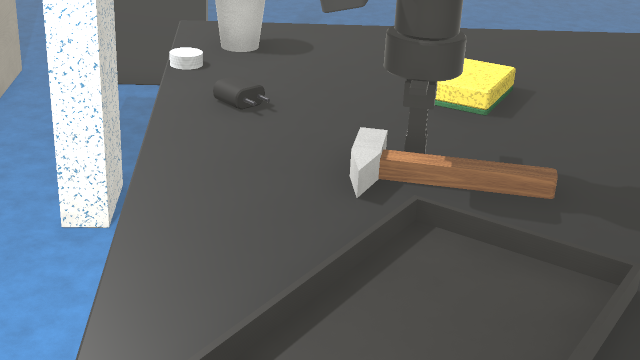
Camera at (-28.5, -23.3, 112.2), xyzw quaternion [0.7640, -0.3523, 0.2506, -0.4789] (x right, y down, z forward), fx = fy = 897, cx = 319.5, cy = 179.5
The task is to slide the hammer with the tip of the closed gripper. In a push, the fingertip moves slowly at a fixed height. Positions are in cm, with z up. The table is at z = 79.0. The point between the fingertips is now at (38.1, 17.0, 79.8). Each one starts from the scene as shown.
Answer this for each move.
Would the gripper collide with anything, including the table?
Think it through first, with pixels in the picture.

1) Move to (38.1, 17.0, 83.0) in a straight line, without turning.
Path of the gripper's tip: (414, 155) to (417, 124)
Height above the table: 0.8 cm to 4.0 cm
Nothing is in the way.
Answer: No

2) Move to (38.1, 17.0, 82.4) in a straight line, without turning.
Path of the gripper's tip: (414, 155) to (416, 130)
Height above the table: 0.8 cm to 3.4 cm
Nothing is in the way.
Answer: No
